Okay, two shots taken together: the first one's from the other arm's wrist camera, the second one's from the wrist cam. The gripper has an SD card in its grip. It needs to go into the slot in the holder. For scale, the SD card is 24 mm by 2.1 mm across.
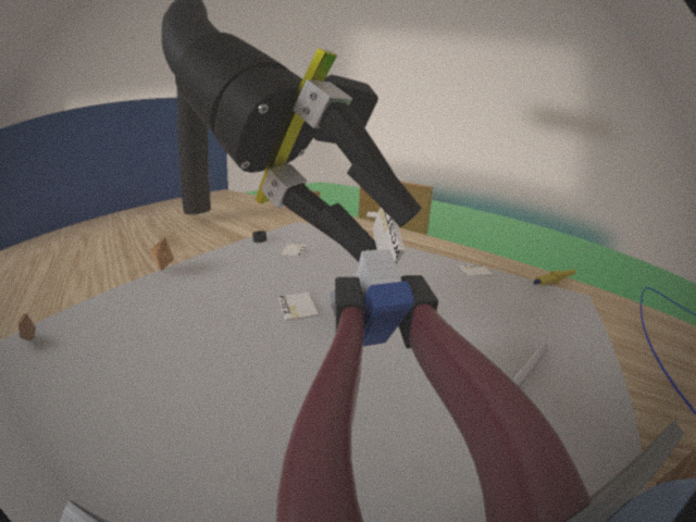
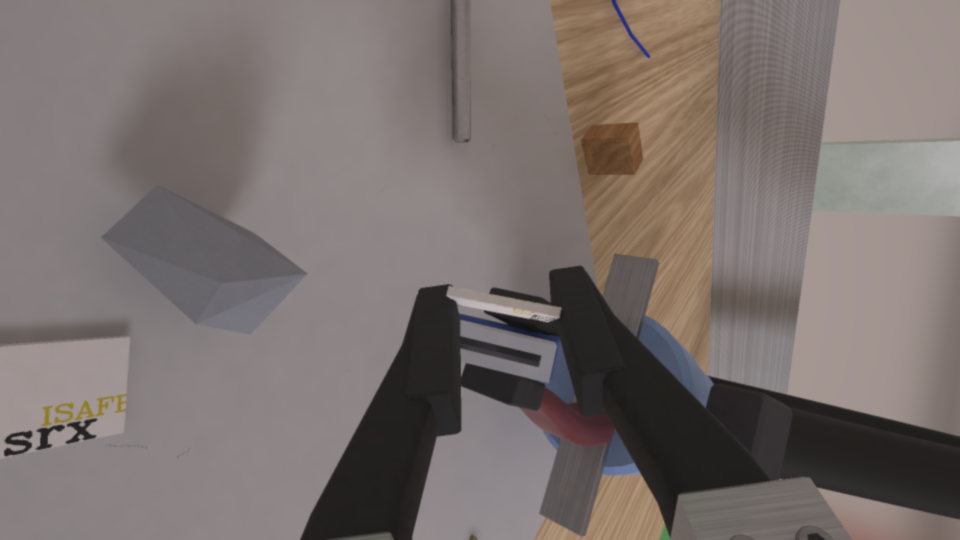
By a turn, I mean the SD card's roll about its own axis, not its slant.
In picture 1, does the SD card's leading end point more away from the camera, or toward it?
toward
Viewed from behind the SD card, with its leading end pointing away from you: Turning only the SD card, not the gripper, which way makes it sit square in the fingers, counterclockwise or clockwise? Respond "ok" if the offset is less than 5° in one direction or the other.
counterclockwise
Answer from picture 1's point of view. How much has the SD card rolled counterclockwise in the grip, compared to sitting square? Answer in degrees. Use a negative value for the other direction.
19
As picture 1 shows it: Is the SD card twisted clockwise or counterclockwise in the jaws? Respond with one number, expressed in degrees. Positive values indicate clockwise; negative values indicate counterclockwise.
-19
